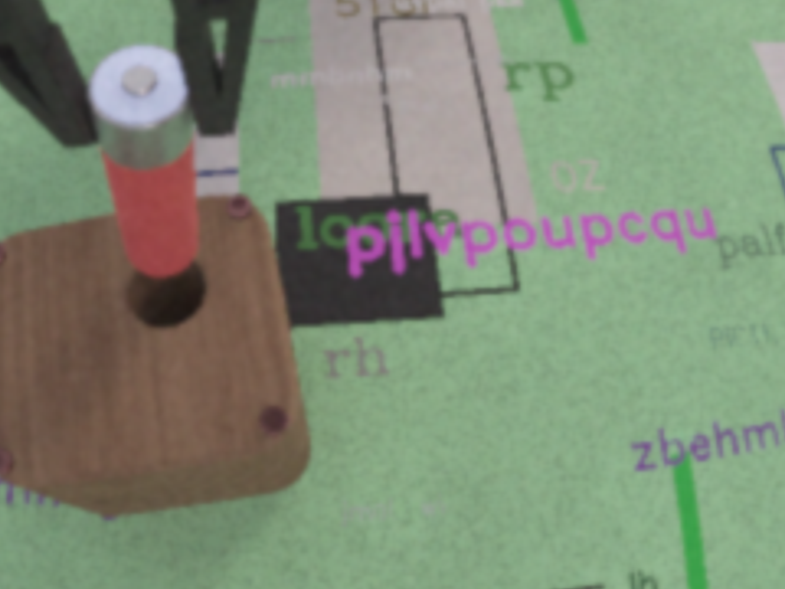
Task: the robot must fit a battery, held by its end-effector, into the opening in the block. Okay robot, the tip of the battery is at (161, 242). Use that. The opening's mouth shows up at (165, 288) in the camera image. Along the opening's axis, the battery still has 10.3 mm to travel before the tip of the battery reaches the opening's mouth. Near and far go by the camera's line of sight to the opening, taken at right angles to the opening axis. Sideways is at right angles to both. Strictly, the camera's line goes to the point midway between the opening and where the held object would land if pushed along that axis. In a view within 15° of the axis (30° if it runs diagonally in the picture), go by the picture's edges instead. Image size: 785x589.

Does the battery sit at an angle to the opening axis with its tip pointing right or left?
left
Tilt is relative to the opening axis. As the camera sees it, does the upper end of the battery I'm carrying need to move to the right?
No
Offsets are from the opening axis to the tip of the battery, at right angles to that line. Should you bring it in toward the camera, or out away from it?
In toward the camera
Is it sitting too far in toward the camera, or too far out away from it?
Too far out away from it
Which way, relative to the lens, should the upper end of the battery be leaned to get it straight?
Away from the lens
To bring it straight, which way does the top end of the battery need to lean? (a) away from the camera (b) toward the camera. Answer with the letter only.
a
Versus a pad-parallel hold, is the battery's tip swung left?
yes
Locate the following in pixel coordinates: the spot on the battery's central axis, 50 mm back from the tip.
(139, 83)
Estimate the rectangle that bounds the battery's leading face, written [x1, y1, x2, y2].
[124, 209, 198, 277]
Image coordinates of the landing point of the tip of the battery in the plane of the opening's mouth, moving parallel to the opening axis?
(172, 264)
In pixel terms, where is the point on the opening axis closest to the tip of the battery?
(153, 267)
